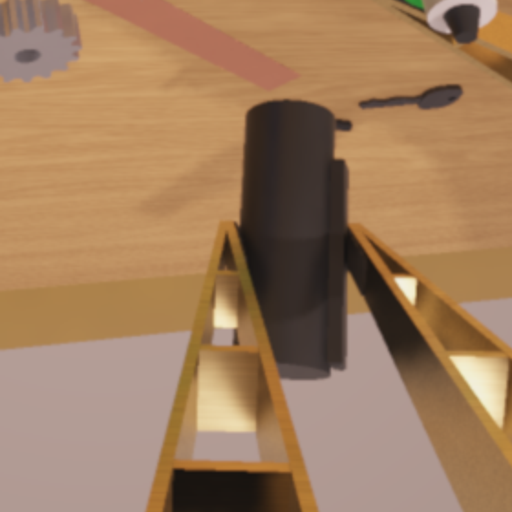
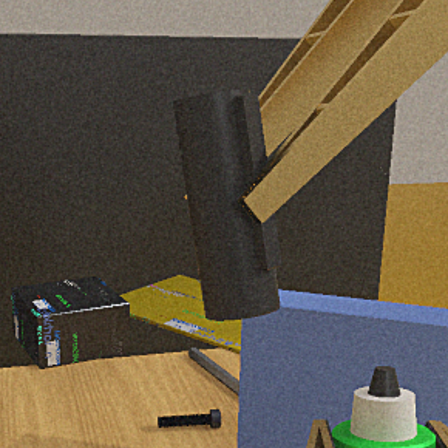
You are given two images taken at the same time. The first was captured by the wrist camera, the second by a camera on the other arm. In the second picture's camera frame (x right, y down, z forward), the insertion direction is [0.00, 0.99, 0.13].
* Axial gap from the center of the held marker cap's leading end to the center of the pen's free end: 8.1 mm
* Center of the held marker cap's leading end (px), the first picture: (290, 116)
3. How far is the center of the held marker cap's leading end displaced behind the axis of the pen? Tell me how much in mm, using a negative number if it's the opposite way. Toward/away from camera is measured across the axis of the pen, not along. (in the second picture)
14.9
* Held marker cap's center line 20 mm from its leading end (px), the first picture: (286, 218)
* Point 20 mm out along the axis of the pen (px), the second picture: (387, 268)
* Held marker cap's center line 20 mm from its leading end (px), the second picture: (229, 222)
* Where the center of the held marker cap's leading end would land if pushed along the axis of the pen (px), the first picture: (287, 79)
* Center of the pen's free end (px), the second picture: (385, 368)
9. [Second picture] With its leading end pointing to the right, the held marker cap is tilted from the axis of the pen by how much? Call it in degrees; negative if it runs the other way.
9
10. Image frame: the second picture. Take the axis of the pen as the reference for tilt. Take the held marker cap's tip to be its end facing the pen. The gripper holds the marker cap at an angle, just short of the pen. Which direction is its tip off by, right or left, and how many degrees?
Right, 9 degrees
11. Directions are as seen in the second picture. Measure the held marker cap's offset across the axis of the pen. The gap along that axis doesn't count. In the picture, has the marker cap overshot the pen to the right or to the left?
It has overshot to the left.
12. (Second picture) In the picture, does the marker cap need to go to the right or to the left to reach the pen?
It needs to go to the right.
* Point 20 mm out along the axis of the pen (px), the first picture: (484, 136)
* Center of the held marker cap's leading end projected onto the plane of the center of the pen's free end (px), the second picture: (242, 349)
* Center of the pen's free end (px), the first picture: (466, 38)
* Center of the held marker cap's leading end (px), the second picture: (243, 312)
